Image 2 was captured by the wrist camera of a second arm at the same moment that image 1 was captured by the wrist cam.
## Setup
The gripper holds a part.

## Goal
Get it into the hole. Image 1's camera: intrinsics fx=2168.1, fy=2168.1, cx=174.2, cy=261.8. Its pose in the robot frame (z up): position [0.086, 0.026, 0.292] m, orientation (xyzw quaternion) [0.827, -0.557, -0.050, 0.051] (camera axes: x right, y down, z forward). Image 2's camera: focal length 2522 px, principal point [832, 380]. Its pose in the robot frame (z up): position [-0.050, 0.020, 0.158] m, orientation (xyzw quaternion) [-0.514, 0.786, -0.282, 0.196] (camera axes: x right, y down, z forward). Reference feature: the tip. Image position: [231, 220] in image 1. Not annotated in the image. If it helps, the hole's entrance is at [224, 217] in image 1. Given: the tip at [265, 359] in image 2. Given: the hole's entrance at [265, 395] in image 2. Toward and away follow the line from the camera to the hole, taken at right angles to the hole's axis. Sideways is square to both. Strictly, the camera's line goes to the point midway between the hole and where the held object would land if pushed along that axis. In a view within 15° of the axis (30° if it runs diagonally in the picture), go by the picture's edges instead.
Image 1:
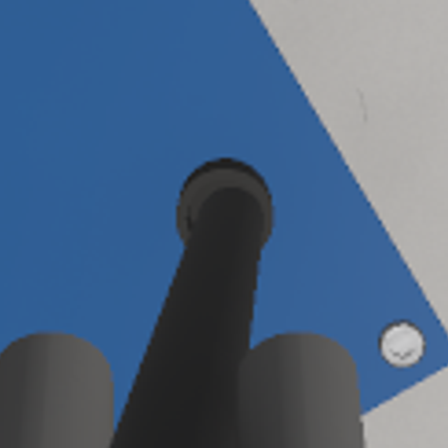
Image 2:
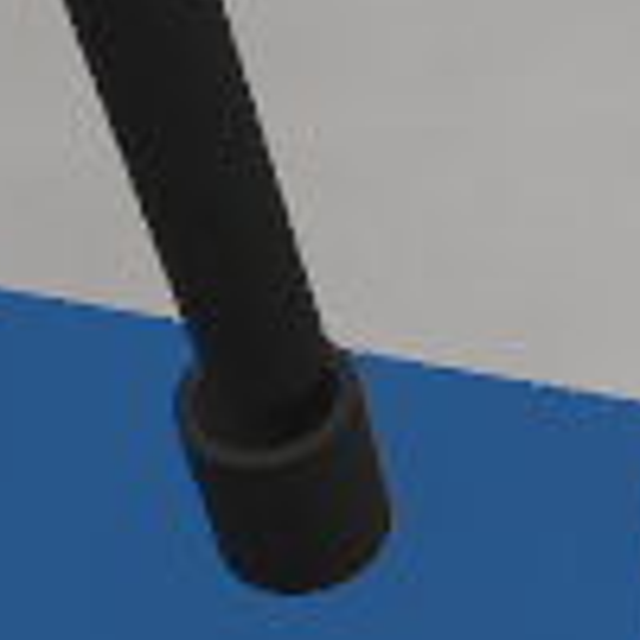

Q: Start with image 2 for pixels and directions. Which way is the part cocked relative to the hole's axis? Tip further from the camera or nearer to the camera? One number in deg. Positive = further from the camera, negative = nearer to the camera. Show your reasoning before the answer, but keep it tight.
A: If it were straight, the part would be seen about 43° from end-on
It's seen about 42° from end-on
Its back end leans 43 - 42 = 1° nearer to the camera, so its tip points further from the camera
Final answer: 1
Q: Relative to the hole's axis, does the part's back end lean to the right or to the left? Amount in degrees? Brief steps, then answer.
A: Tip at [265, 359]
20 mm back along its center line: [189, 133]
If it were straight, that would be at [197, 127]
The difference has a component of 10.0 px to the left
At about 18.38 px/mm, that's 10.0 / 18.38 = 0.5 mm
Its back end leans asin(0.5 / 20) = 1° that way, so its tip points to the right
Final answer: 1 deg left
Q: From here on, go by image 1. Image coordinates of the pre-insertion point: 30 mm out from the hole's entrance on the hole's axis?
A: [224, 252]
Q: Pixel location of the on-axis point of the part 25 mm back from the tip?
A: [223, 249]
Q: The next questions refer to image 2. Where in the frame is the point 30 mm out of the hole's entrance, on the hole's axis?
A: [158, 38]
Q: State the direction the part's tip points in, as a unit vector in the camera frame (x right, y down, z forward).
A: [0.04, 0.63, 0.78]
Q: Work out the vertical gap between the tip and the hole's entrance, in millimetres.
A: 2.8
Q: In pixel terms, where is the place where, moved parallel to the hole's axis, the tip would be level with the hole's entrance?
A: [274, 388]
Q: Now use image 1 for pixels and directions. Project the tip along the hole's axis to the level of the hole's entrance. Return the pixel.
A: [231, 217]
